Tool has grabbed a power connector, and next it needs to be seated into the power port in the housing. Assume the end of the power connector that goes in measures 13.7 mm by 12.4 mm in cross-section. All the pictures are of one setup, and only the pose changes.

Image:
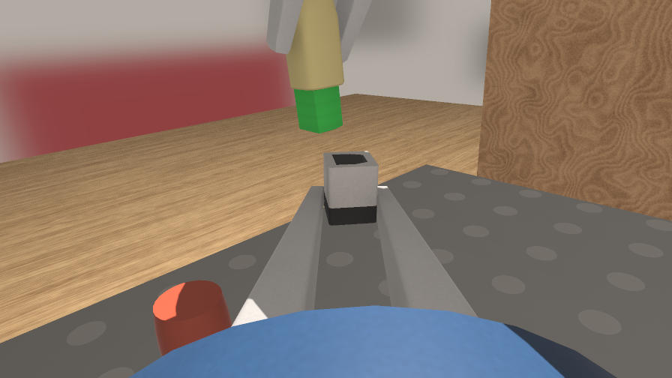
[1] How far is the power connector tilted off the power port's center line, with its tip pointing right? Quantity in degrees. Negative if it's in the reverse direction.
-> +6

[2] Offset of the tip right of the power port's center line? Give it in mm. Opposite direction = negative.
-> -10.6

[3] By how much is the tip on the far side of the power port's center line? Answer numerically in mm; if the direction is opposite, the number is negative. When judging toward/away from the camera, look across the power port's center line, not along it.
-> -1.3

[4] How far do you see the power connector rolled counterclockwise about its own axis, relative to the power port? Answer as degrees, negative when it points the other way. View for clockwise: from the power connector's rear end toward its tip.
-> +29

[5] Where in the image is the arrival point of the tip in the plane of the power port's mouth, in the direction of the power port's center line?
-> [323, 159]

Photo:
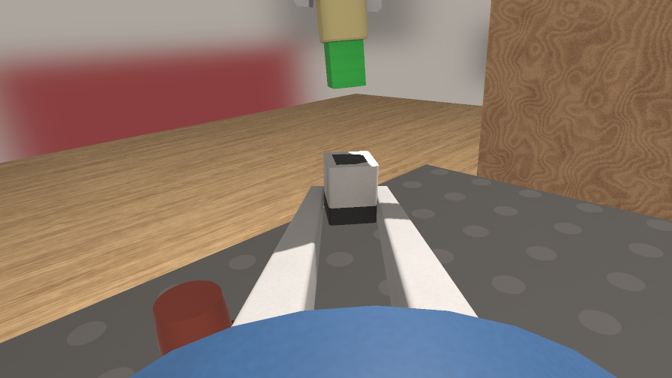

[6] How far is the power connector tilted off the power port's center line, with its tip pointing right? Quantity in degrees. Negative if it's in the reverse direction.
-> +5

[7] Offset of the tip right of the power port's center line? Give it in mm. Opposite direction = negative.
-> -1.4

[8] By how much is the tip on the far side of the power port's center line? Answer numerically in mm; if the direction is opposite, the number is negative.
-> -1.6

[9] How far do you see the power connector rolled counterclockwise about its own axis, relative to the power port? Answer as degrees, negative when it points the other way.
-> +1

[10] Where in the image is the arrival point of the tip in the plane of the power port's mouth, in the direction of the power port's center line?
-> [346, 160]
